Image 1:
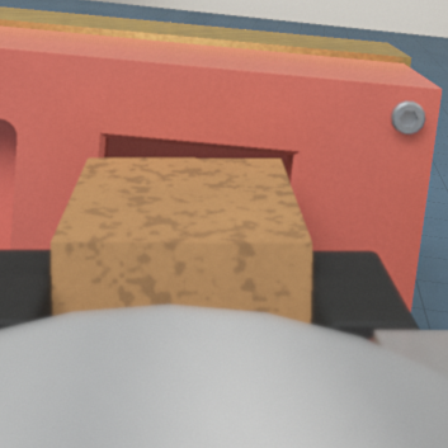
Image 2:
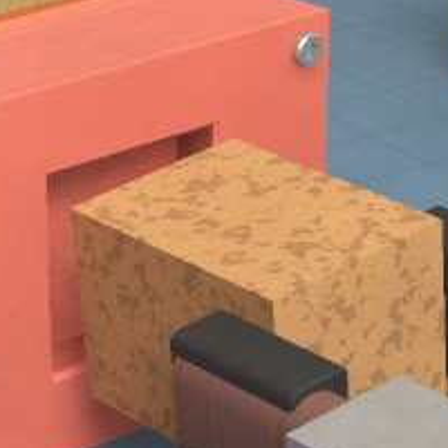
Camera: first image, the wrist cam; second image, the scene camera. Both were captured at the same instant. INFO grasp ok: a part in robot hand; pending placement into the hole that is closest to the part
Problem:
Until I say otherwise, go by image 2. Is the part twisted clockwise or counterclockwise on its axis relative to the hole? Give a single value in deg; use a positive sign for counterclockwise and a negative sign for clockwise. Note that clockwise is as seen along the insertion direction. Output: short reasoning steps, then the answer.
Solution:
Across its leading end, its midline runs from x=153, y=172 to x=170, y=357
Matched to the hole, that would run from x=161, y=169 to x=163, y=360
So it's rolled about 5° counterclockwise
Answer: 5
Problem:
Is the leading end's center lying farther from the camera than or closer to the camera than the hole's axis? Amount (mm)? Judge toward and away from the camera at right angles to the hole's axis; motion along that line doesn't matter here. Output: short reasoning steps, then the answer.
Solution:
Image 2: leading end at x=162, y=266, hole at x=137, y=251
Image 1: leading end at x=184, y=250, hole at x=190, y=238
Let g be the gap along the axis, d the offset away from image 2's camera, and s the offset downward in image 2
s ≈ 0.5 mm
In image 2 it looks 4.6 mm out along the axis: 0.7 g + 0.71 d = 4.6
In image 1 it looks -1.1 mm across the axis (right is positive): 0.77 d - 0.64 s = -1.1
Solving: g = 7.6 mm, d = -1.0 mm
Answer: 1.0 mm closer
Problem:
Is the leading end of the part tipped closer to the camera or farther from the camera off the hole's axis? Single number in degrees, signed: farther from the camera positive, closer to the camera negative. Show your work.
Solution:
If it were straight, the part would be seen about 45° from end-on
It's seen about 45° from end-on
Its back end leans 45 - 45 = 0°
Answer: 0
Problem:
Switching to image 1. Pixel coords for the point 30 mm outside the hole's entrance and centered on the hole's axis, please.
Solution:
x=190, y=300
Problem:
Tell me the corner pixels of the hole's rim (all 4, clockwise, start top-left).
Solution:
x=105, y=138, x=294, y=156, x=273, y=334, x=90, y=317
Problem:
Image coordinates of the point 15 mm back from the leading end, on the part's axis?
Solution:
x=183, y=281
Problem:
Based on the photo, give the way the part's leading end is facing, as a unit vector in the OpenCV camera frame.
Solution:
[0.02, -0.17, 0.98]
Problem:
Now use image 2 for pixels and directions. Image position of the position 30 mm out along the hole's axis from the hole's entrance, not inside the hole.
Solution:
x=263, y=309
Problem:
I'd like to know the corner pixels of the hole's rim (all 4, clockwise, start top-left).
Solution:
x=50, y=178, x=217, y=127, x=216, y=317, x=56, y=376
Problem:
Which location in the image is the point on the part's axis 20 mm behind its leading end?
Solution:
x=246, y=306
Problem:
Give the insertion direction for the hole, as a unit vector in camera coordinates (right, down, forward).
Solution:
[-0.61, -0.32, 0.73]
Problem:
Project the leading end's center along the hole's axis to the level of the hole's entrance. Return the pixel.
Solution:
x=131, y=252
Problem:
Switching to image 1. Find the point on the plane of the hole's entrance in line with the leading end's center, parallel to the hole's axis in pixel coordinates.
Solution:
x=184, y=236
